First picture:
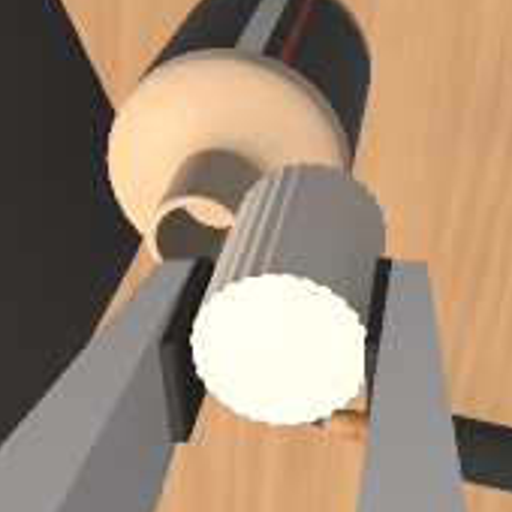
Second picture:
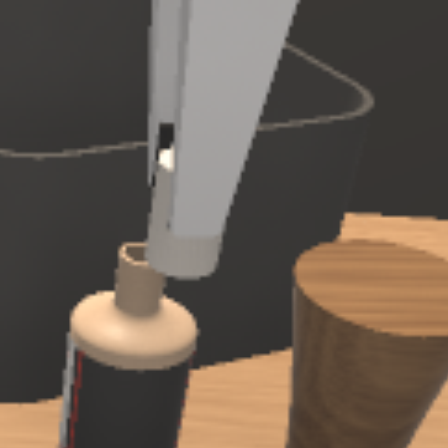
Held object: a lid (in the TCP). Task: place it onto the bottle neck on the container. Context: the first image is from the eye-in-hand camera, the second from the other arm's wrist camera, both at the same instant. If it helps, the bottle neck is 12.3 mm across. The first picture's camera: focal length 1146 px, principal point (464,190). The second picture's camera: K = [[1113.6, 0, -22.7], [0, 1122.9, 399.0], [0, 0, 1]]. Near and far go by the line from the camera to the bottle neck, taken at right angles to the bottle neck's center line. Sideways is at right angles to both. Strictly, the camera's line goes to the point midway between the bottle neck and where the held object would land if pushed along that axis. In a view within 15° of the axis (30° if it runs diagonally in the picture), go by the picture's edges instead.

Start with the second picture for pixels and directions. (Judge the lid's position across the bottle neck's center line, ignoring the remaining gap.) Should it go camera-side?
No.

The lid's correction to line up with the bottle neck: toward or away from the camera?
Away

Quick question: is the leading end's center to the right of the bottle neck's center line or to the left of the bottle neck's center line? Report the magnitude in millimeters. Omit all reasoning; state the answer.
9.0 mm right

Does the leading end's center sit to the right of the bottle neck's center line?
Yes

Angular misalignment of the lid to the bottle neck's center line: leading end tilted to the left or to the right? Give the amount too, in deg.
0 deg

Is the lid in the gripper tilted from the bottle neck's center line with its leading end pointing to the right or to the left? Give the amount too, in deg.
0 deg

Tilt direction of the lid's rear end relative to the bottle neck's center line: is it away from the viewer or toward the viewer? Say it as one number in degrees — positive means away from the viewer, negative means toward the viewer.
0

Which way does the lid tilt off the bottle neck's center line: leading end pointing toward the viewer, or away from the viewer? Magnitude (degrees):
0 deg
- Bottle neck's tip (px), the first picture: (196,241)
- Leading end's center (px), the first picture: (312,230)
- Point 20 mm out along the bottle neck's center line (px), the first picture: (156,330)
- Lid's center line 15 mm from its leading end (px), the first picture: (294,297)
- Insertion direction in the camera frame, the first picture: [0.00, -0.43, 0.90]
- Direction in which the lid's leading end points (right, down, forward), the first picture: [0.00, -0.43, 0.90]
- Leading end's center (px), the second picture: (180,260)
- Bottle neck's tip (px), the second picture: (144,253)
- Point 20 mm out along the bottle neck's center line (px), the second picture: (154,179)
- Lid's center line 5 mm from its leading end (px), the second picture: (183,241)
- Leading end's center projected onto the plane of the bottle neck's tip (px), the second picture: (176,284)
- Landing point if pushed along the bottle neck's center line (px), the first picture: (318,205)

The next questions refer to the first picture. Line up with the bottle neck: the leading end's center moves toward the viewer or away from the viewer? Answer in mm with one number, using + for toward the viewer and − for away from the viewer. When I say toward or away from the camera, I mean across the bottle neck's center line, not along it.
-10.3

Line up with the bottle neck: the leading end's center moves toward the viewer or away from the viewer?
Away
